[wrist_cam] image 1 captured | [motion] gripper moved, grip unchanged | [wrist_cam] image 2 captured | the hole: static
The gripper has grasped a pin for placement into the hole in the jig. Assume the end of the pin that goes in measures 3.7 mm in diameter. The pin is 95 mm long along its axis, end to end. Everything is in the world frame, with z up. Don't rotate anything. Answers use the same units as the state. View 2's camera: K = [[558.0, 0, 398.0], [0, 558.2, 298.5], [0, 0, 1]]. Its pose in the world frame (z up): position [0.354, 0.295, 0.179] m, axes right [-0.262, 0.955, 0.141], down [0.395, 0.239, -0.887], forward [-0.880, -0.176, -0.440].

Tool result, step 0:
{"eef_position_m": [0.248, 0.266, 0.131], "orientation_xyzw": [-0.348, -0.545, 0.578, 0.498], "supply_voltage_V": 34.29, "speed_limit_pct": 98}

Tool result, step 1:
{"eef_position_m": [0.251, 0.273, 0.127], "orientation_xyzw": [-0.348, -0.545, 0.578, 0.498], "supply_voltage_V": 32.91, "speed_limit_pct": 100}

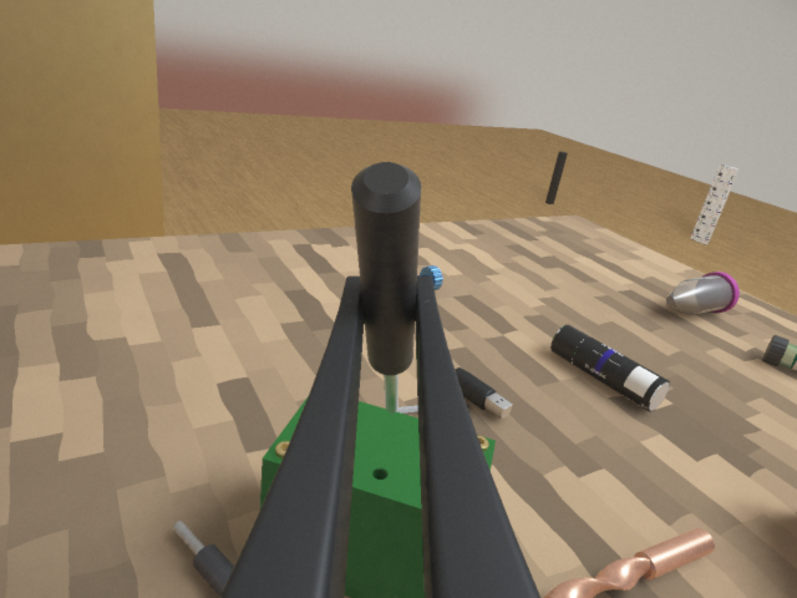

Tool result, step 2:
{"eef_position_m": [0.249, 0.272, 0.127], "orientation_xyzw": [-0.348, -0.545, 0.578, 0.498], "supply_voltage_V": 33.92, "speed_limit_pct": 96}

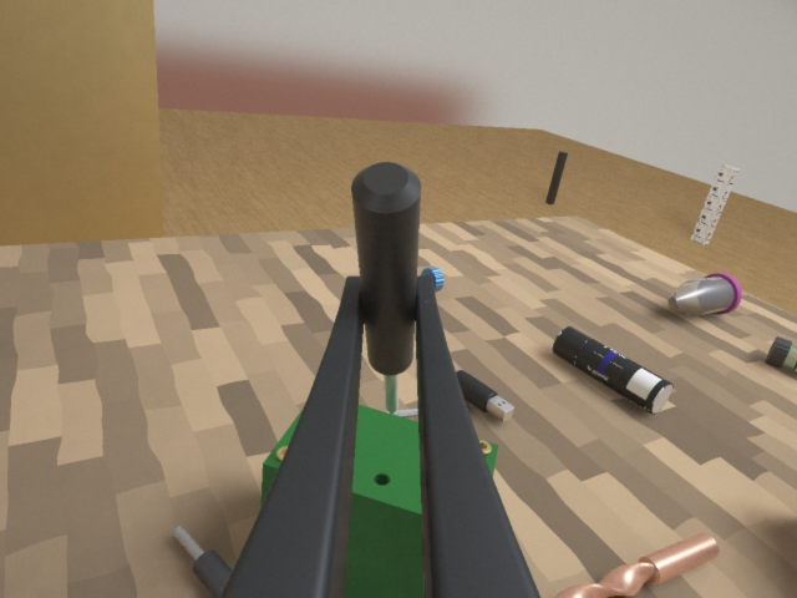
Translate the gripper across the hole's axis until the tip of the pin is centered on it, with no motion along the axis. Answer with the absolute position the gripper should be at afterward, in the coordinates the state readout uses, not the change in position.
[0.249, 0.272, 0.127]

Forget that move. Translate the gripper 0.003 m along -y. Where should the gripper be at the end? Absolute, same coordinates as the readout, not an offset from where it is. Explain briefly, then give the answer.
Now at [0.249, 0.272, 0.127]
Move by [0.000, -0.003, 0.000]
x: 0.249 + 0.000 = 0.249
y: 0.272 - 0.003 = 0.269
z: 0.127 + 0.000 = 0.127
Answer: [0.249, 0.269, 0.127]
